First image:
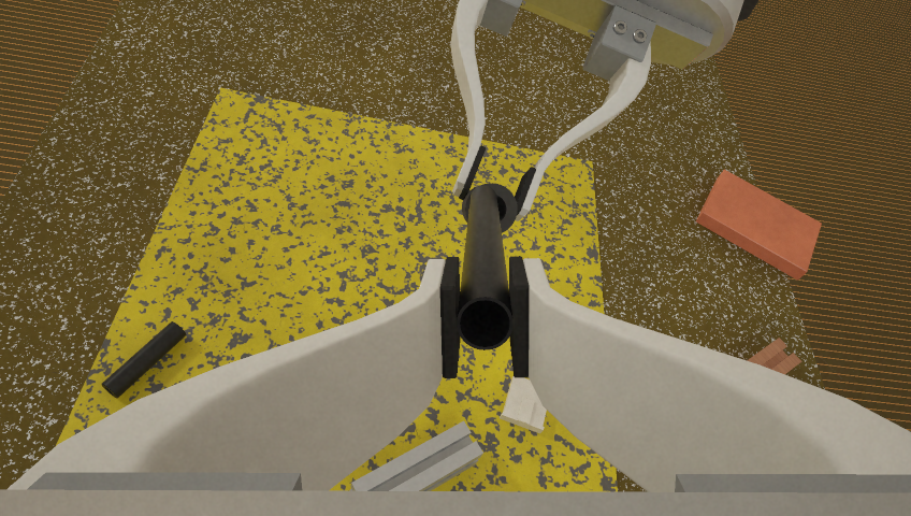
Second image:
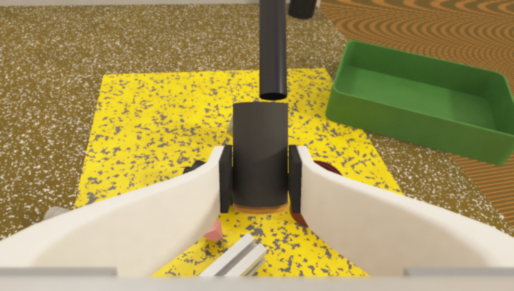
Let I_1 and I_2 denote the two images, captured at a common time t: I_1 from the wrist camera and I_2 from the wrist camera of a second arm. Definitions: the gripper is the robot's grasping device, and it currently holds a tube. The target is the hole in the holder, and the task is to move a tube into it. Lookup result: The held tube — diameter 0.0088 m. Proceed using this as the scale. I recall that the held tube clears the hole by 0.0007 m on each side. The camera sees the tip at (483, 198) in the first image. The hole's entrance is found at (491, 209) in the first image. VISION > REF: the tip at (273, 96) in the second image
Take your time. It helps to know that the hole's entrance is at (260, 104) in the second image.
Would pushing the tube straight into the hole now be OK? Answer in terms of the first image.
No. Tilt the tube's tail end 4° to the right and 10° toward the top of the picture, pivoting on its tip. Shift the tube 3 mm to the right and 4 mm toward the bottom of the picture. Then slide it straight in.
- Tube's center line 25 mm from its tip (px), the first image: (483, 212)
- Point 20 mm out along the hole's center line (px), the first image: (497, 210)
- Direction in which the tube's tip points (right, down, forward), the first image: [0.03, -0.25, 0.97]
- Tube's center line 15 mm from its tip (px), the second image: (272, 51)
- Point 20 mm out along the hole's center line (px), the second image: (260, 40)
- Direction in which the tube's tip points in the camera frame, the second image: [0.00, 0.99, -0.17]
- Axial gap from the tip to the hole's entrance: 2 mm
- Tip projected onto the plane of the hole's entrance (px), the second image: (273, 103)
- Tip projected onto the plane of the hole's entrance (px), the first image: (483, 198)
